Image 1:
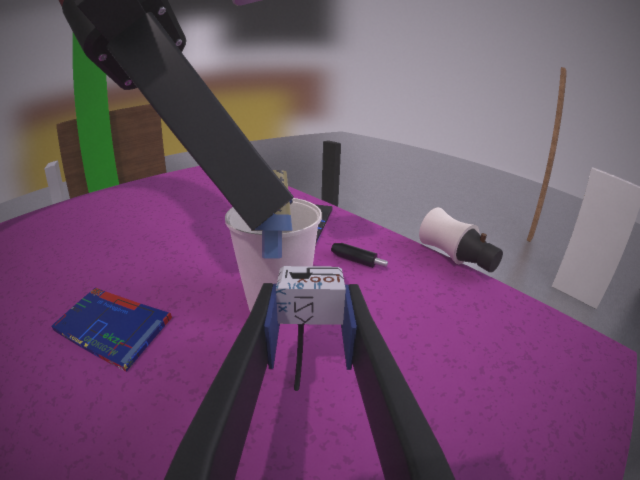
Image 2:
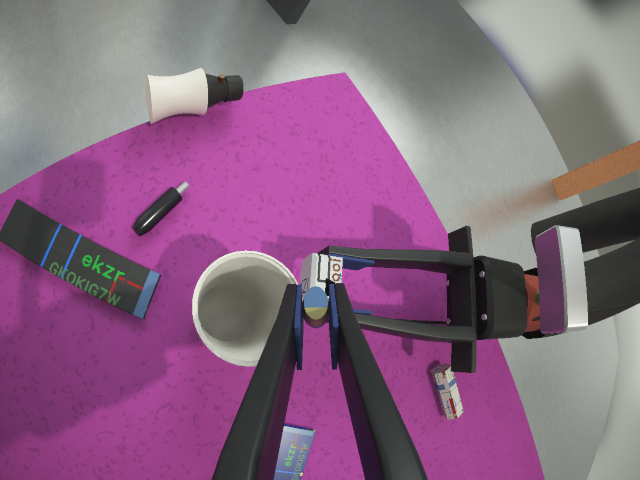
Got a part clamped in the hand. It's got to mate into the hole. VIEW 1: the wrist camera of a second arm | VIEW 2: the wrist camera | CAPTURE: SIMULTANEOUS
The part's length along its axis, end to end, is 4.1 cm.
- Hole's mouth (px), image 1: (300, 275)
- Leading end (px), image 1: (271, 258)
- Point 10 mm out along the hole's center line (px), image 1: (300, 255)
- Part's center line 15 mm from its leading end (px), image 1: (271, 226)
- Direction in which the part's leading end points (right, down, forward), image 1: [0.00, 1.00, 0.02]
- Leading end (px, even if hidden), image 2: (316, 310)
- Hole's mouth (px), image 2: (330, 287)
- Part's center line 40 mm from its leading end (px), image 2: (315, 303)
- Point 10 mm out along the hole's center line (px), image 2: (337, 285)
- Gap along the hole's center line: 4 mm
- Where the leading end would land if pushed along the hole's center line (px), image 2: (313, 311)
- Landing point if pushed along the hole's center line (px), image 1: (272, 265)
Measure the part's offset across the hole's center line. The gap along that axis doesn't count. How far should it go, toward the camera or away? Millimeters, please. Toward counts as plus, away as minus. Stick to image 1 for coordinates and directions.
+11 mm
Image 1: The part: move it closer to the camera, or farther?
Closer
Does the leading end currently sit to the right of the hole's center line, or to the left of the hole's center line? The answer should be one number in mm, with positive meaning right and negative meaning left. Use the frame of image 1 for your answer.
-13
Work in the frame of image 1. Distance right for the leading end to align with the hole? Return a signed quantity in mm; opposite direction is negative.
13
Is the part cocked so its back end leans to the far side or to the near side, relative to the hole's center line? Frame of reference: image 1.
Far side
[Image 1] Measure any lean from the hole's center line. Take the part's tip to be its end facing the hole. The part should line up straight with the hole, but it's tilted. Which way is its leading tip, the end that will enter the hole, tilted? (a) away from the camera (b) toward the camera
b
